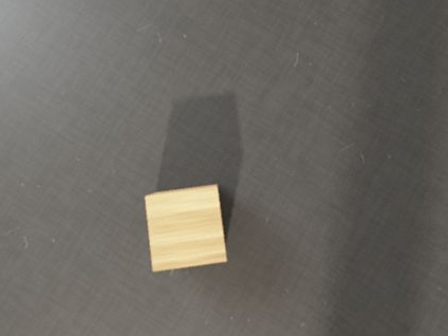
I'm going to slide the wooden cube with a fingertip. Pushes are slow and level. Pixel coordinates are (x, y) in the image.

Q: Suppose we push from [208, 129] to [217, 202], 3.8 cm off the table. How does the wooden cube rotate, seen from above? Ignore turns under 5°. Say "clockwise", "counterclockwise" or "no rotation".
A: clockwise
